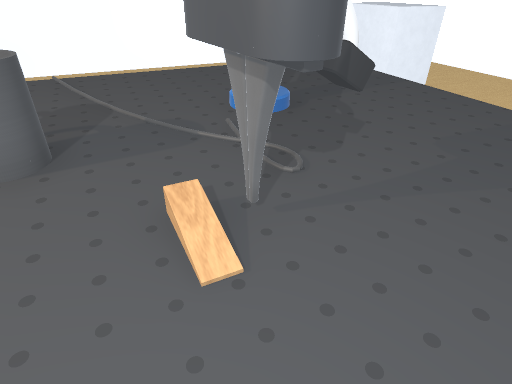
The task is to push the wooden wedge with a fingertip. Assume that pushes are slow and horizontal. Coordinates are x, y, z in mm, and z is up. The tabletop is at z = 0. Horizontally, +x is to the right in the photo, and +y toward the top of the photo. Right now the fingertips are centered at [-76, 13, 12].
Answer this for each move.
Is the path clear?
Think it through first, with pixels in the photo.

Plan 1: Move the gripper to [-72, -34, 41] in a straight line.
Path of the gripper's tip: [252, 200] to [258, 204]
Height above the table: 12 mm to 41 mm
Nothing is in the way.
Answer: Yes
